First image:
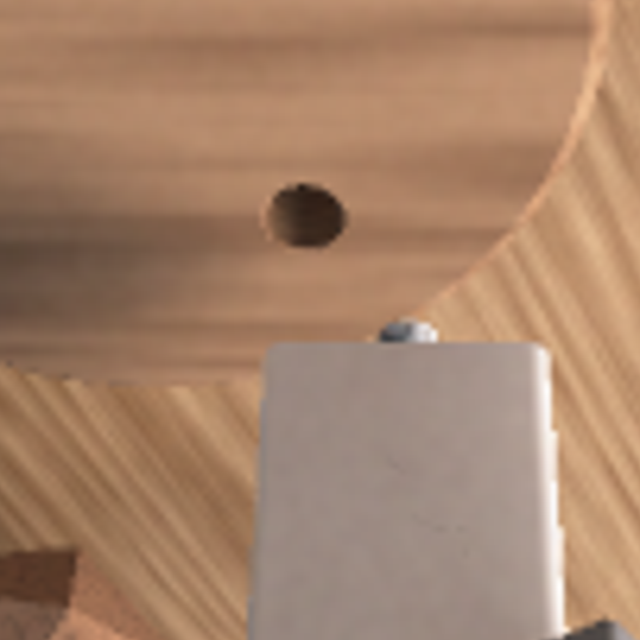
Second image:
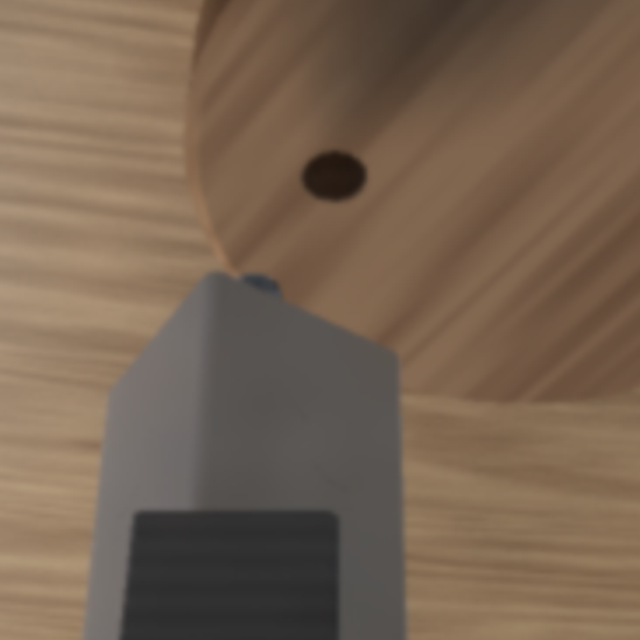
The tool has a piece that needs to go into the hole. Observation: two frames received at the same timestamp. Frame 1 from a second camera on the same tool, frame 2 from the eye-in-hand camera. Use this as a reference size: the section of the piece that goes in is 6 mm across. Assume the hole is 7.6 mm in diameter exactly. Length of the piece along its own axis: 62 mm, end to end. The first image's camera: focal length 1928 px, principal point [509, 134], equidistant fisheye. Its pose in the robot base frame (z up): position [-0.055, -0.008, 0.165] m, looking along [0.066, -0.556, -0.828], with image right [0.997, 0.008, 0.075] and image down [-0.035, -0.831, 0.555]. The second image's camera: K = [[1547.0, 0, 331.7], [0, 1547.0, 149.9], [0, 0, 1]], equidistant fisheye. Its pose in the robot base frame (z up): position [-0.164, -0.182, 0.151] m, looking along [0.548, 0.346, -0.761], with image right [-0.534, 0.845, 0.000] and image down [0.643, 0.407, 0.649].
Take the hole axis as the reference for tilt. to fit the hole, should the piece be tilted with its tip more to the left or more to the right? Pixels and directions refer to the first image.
left
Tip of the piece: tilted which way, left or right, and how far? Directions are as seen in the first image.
2° to the right
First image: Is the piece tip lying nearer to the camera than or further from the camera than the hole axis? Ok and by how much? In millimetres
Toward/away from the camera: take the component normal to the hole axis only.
further, 5 mm
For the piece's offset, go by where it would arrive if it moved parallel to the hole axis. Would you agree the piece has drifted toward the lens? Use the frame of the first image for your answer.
No
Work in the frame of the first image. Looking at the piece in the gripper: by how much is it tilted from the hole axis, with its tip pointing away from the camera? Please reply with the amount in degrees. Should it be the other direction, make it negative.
-1
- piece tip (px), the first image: [407, 342]
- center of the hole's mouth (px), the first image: [303, 218]
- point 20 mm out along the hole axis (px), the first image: [301, 352]
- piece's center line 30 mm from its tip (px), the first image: [407, 583]
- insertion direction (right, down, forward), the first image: [-0.07, -0.56, 0.83]
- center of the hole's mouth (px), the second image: [335, 176]
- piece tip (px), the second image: [255, 290]
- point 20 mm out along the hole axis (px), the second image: [335, 299]
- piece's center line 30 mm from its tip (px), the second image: [246, 496]
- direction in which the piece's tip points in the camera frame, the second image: [-0.01, -0.62, 0.78]
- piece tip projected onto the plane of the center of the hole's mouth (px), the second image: [259, 210]
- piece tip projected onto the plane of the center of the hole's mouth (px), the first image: [402, 254]
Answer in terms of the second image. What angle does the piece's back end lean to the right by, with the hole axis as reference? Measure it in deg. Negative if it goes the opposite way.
0
